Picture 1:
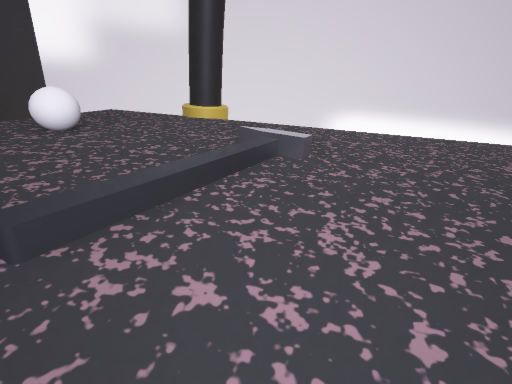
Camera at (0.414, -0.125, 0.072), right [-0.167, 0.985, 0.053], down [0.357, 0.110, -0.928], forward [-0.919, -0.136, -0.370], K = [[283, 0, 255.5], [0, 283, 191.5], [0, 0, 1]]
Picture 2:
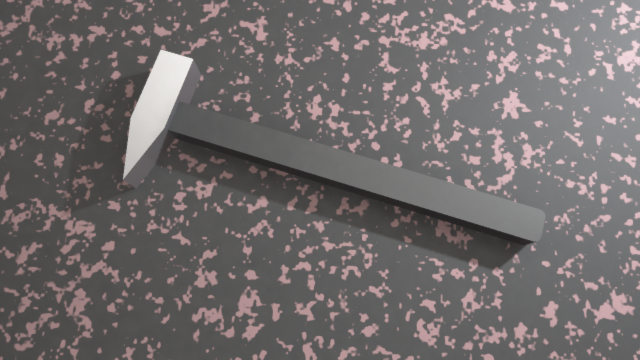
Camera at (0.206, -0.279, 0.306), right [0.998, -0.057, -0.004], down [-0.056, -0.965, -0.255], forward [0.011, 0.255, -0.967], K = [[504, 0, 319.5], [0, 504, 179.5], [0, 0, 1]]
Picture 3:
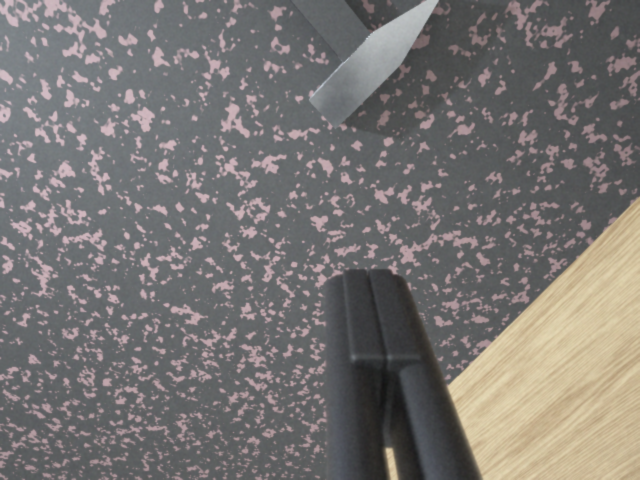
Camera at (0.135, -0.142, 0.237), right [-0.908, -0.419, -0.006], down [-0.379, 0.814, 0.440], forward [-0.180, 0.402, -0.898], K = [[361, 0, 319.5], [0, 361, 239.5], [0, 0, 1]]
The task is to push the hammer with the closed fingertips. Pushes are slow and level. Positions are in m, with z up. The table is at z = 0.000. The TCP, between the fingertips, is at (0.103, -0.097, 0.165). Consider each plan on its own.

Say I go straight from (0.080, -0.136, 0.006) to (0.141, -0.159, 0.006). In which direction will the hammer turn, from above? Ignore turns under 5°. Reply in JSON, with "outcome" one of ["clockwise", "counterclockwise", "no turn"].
{"outcome": "no turn"}

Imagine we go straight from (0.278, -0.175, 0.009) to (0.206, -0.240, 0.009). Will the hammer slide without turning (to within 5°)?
No.

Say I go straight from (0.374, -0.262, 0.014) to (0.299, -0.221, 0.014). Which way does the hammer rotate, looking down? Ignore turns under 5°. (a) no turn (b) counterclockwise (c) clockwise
a

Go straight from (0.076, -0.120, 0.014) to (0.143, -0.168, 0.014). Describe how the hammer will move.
It slides along with almost no turn.
